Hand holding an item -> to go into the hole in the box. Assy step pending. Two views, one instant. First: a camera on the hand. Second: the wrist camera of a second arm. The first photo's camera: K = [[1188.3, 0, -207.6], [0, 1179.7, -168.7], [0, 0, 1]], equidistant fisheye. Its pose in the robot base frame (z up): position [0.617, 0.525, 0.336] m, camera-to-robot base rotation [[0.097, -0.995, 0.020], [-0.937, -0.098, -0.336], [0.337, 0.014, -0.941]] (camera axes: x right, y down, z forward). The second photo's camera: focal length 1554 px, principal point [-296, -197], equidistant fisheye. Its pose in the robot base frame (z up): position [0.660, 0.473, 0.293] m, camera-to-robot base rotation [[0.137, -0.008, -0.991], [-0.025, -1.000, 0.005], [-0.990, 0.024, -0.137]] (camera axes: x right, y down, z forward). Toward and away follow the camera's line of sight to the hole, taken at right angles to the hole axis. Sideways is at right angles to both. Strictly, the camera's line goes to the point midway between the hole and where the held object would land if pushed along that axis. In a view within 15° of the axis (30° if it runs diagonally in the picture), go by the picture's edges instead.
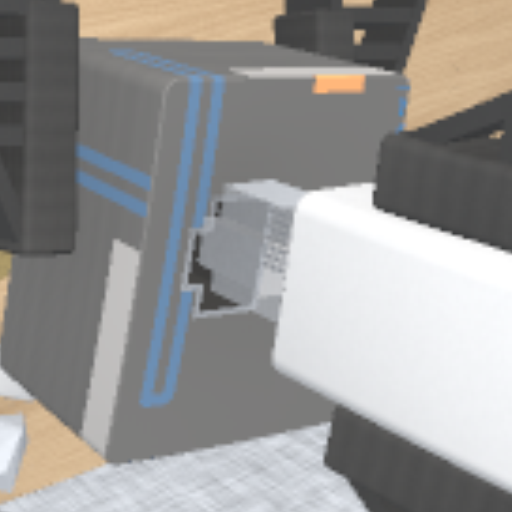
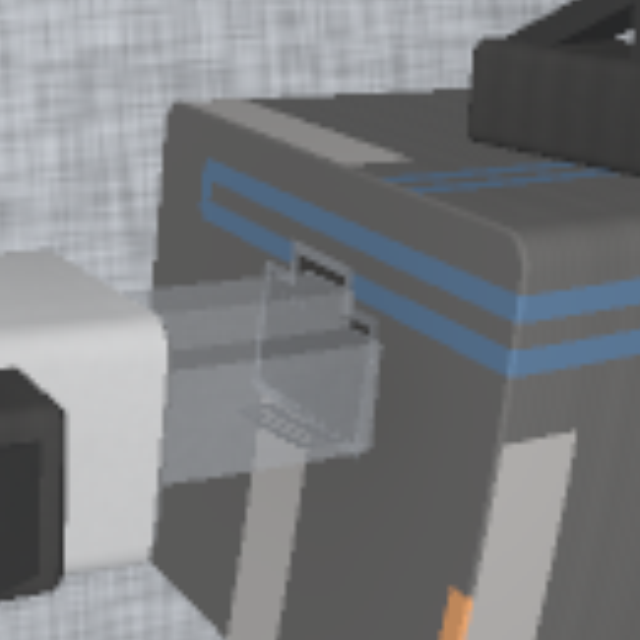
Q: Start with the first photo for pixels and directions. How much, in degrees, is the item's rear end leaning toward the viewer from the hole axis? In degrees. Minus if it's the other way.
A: -1
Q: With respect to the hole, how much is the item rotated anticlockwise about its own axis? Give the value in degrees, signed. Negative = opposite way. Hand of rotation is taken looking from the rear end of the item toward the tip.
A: 2
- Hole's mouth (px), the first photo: [235, 254]
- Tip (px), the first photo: [240, 234]
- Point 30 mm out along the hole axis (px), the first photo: [434, 350]
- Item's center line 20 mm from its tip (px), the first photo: [370, 288]
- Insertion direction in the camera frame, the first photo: [-0.28, 0.00, 0.96]
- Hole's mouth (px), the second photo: [311, 355]
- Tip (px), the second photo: [327, 368]
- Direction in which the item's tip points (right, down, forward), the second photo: [0.99, 0.02, 0.16]
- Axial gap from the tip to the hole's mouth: 0.3 mm
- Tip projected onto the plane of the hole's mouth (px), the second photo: [330, 367]
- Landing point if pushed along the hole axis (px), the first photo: [238, 233]
